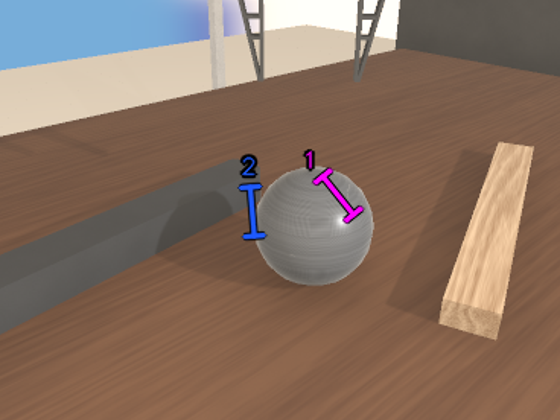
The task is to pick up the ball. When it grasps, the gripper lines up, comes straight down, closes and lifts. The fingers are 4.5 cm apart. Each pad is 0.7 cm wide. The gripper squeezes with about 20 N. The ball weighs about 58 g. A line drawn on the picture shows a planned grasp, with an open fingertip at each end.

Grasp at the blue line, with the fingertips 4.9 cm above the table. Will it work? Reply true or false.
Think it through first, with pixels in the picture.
Open fingertips: (250, 187) and (254, 236)
Way in: clear.
Between the pads: nothing. They close 0.7 cm to the side of it.
Answer: false
